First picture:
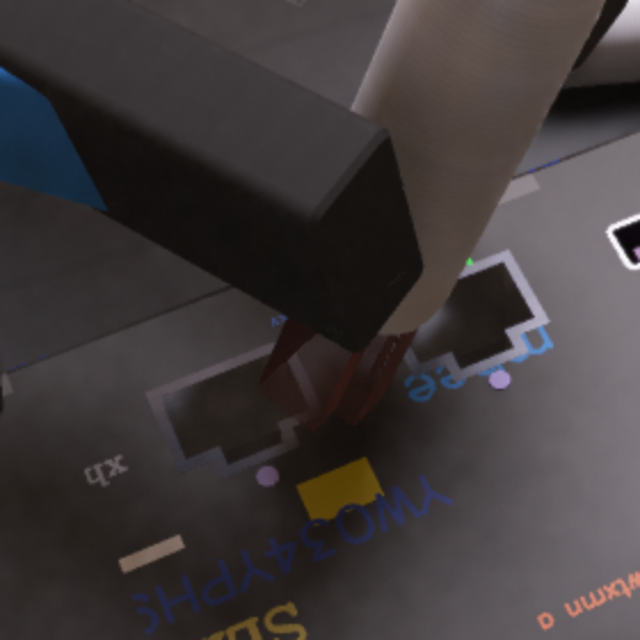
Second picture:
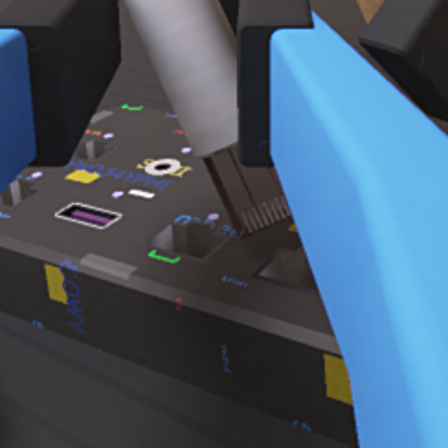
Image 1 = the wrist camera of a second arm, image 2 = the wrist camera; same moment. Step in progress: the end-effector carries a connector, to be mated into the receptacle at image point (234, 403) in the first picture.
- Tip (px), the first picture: (319, 378)
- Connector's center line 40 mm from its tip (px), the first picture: (471, 64)
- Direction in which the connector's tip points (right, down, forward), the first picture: [-0.38, 0.64, 0.67]
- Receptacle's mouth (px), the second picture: (303, 272)
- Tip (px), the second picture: (272, 220)
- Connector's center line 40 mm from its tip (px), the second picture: (174, 6)
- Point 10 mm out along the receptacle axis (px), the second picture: (298, 215)
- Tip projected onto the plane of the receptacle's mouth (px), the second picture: (275, 249)
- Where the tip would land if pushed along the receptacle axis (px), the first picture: (325, 406)
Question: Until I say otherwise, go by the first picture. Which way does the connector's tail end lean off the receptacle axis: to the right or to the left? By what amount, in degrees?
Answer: Right, 23.6°
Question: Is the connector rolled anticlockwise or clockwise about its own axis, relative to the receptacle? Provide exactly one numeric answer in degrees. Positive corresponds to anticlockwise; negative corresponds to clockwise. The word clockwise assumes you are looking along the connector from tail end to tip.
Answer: 31.3
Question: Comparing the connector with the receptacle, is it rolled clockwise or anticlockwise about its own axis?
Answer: Anticlockwise
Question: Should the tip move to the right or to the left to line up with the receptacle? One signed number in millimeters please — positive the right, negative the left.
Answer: -8.2
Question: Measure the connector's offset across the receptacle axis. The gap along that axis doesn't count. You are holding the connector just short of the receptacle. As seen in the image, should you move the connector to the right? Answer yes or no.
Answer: No
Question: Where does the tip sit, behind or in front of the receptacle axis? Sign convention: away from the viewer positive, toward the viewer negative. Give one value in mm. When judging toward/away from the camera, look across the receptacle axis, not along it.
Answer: -2.7
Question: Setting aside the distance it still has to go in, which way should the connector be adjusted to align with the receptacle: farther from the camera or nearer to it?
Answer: Farther
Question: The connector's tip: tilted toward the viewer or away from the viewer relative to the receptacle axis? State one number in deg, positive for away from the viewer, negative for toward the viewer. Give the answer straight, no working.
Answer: -4.1
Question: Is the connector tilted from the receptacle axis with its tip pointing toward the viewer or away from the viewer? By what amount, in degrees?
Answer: Toward, 4.1°
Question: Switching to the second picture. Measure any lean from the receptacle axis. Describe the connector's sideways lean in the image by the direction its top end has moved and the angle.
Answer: Left, 20.0°
